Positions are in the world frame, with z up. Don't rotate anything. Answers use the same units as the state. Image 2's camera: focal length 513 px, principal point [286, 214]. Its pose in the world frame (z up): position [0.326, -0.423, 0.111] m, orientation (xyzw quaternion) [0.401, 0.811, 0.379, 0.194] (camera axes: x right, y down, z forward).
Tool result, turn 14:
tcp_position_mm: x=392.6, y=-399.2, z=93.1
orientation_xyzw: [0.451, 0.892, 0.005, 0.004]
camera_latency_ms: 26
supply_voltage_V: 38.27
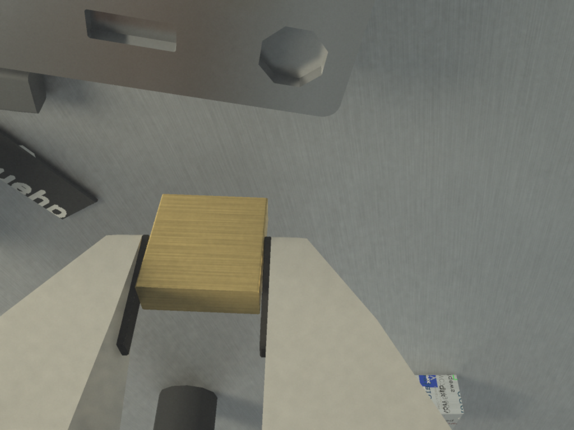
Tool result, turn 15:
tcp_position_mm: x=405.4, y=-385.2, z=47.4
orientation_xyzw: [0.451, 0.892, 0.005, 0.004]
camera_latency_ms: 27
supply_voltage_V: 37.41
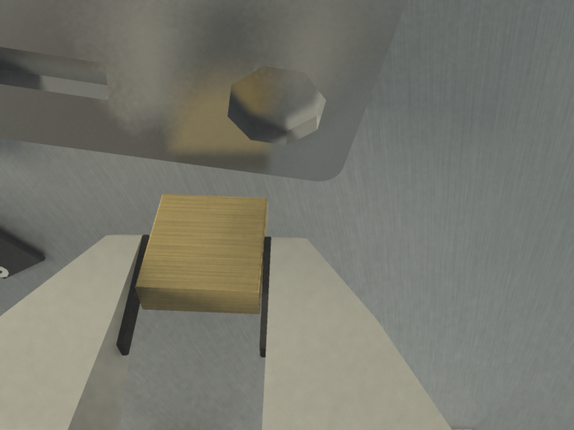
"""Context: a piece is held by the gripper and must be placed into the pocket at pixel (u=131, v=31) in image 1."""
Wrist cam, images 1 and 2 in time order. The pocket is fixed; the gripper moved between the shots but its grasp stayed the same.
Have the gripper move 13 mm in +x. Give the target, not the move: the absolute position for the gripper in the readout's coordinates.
x=418.4, y=-385.2, z=47.4
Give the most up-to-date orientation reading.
[0.451, 0.892, 0.005, 0.004]
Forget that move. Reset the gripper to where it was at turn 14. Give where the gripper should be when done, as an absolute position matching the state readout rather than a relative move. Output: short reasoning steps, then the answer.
Now at x=405.4, y=-385.2, z=47.4
Move by x=-12.8, y=-14.0, z=45.7
x: 405.4 - 12.8 = 392.6
y: -385.2 - 14.0 = -399.2
z: 47.4 + 45.7 = 93.1
=> x=392.6, y=-399.2, z=93.1
